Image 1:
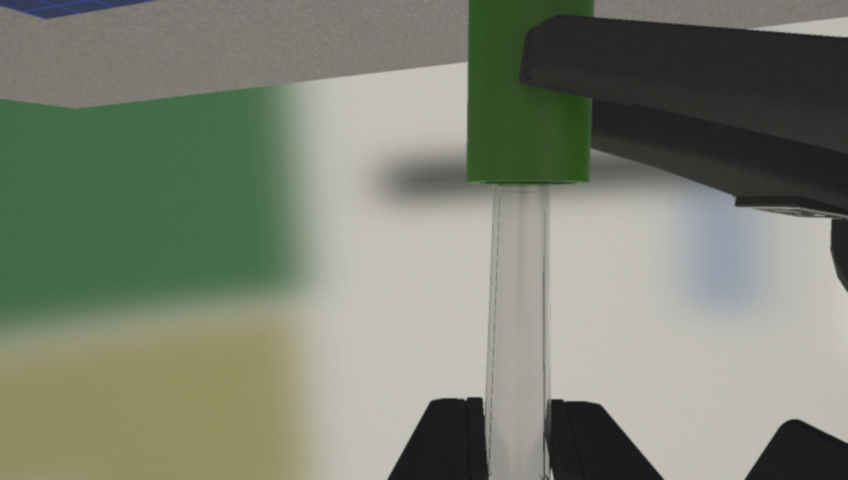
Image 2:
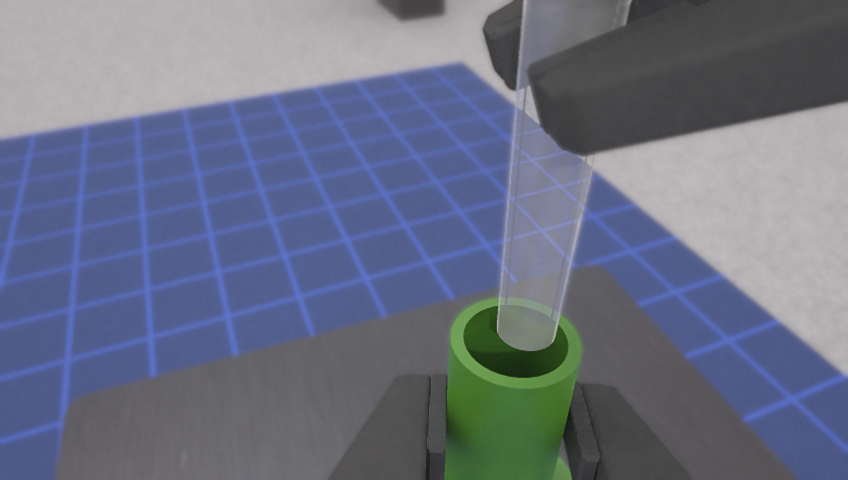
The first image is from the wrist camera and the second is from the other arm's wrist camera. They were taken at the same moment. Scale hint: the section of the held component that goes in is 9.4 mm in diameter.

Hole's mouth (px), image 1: [526, 182]
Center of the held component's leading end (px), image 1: [521, 185]
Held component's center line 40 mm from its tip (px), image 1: [516, 475]
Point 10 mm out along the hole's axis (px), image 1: [525, 255]
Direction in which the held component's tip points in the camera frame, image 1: [0.01, -1.00, -0.06]
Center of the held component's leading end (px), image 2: [525, 330]
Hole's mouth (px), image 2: [515, 338]
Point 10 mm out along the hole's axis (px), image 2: [524, 276]
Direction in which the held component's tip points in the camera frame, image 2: [-0.02, 0.83, 0.56]
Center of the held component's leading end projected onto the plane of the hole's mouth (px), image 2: [525, 332]
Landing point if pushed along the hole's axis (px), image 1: [521, 182]
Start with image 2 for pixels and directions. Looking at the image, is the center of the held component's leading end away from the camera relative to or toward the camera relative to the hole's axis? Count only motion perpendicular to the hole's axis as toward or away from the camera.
Away
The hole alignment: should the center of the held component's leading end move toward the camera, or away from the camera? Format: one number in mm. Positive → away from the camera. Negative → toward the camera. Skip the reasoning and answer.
-1
